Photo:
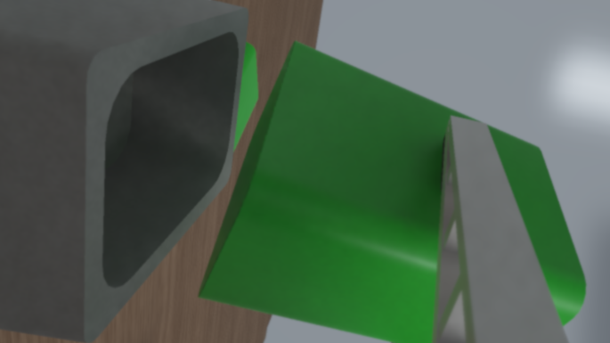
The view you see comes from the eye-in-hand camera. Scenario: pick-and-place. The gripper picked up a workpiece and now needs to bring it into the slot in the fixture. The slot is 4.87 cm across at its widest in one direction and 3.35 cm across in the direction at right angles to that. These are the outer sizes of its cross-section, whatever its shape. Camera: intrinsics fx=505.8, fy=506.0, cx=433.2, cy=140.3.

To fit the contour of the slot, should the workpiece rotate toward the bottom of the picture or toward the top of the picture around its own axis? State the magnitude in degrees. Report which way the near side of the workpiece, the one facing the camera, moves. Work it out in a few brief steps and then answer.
Across its leading end, its midline runs from [227, 206] to [278, 94]
Matched to the slot, that would run from [222, 222] to [281, 83]
So it's rolled about 18° toward the bottom of the picture
So: 18 deg up
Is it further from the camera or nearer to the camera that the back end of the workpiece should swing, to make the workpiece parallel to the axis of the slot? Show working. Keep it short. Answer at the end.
If it were straight, the workpiece would be seen about 77° from end-on
It's seen about 93° from end-on
Its back end leans 93 - 77 = 16° further from the camera, so its leading end points nearer to the camera
So: nearer
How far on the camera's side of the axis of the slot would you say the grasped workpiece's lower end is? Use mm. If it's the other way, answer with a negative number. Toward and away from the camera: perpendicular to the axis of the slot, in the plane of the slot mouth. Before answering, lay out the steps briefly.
Leading end at [250, 155], slot at [185, 140]
Gap along the axis ≈ 11.6 mm
Pushed straight in, it lands at [181, 141]
Its miss has a component of 3.7 px nearer to the camera
Scale that way ≈ 2.17 px/mm
Offset = 3.7 / 2.17 = 1.7 mm
So: 1.7
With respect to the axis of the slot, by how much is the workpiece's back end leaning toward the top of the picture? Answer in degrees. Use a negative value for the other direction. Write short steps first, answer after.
Leading end at [250, 155]
30 mm back along its center line: [405, 208]
If it were straight, that would be at [420, 190]
The difference has a component of 21.7 px toward the bottom of the picture
At about 5.42 px/mm, that's 21.7 / 5.42 = 4.0 mm
Its back end leans asin(4.0 / 30) = 8° that way, so its leading end points toward the top of the picture
So: -8
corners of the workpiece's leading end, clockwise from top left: [298, 30], [247, 193], [191, 310], [252, 134]
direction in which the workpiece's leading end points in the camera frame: [-0.87, -0.35, -0.36]
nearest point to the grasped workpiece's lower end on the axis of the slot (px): [253, 154]
